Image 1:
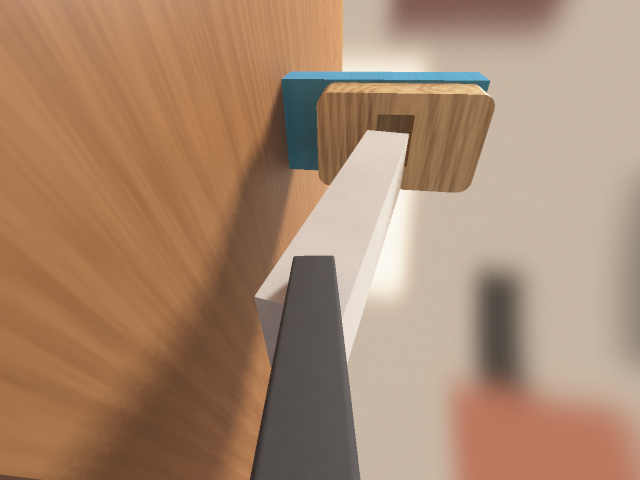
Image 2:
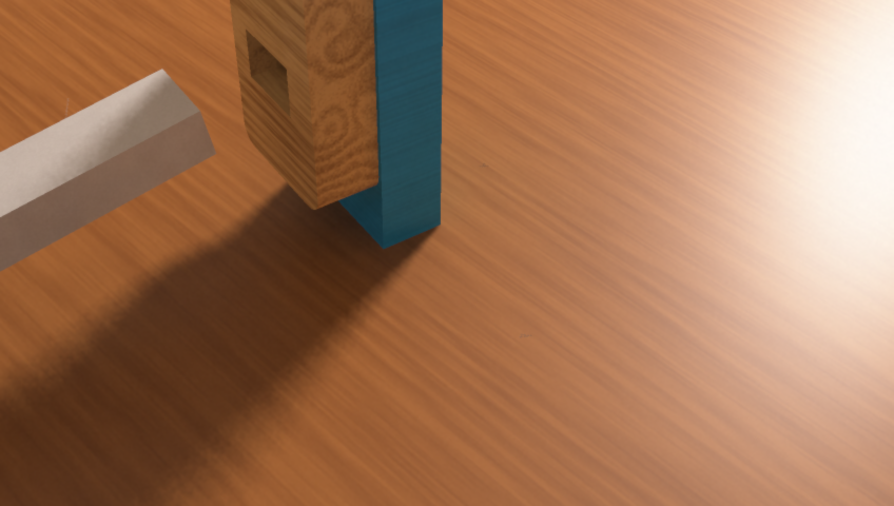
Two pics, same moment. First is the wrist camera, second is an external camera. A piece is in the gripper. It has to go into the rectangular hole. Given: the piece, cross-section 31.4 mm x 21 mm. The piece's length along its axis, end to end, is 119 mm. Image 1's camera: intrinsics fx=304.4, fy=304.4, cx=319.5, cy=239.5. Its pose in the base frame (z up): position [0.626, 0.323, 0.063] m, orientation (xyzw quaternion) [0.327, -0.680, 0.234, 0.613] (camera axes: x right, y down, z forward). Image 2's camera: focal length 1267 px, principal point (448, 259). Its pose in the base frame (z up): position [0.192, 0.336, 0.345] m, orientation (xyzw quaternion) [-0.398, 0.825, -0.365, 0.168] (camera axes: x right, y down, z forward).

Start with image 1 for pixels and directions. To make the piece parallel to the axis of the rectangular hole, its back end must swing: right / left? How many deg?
right, 10°
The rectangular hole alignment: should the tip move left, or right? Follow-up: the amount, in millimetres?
right, 5.1 mm
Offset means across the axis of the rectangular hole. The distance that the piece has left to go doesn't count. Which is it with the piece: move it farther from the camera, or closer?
Move it farther from the camera, 1.7 mm.
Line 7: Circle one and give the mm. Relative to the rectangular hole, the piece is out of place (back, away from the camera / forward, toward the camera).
Forward, toward the camera, 1.7 mm
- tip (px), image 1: (384, 161)
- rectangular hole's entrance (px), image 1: (392, 141)
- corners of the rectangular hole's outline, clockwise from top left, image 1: (377, 114), (415, 115), (406, 166), (373, 164)
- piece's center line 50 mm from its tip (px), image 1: (363, 208)
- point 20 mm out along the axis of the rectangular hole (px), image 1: (393, 154)
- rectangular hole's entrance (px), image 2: (268, 72)
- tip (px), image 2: (189, 111)
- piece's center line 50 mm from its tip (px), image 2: (65, 176)
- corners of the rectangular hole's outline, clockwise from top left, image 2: (245, 28), (286, 69), (290, 117), (250, 76)
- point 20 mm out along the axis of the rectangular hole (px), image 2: (219, 89)
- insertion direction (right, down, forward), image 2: [0.83, -0.37, 0.42]
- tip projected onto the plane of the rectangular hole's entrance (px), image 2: (268, 83)
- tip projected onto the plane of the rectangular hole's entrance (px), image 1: (384, 139)
